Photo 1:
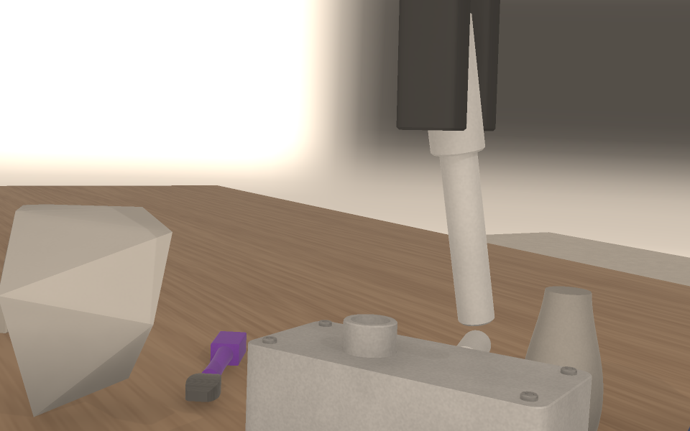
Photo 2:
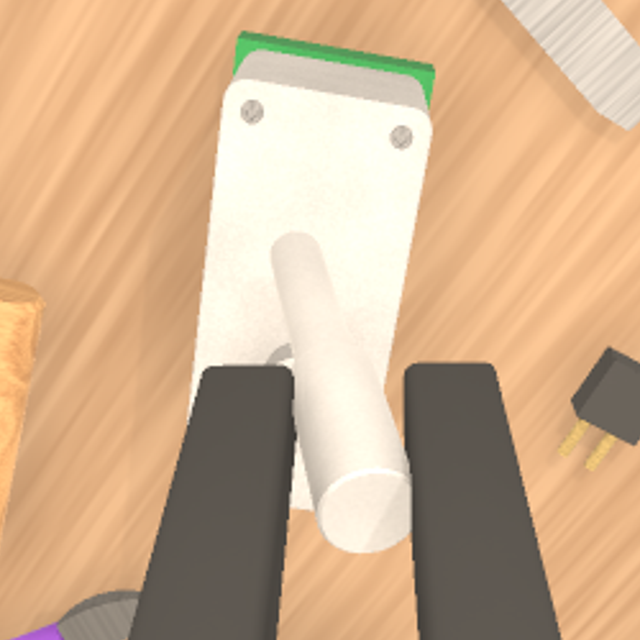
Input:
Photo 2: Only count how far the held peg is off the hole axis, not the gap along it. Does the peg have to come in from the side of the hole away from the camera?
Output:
No
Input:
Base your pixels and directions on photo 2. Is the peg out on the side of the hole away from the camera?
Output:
No
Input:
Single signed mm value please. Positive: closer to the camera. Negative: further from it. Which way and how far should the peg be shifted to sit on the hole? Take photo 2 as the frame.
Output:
-29.2
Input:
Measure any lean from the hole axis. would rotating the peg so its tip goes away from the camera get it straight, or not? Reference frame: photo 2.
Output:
yes
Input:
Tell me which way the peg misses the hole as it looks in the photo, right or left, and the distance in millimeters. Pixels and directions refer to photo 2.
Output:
Left, 4.3 millimeters
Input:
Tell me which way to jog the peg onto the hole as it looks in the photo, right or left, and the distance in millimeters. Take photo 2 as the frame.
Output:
Right, 4.3 millimeters
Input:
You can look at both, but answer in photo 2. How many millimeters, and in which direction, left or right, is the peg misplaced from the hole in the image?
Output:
4.3 mm, left
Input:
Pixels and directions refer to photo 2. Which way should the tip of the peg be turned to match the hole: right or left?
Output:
Right
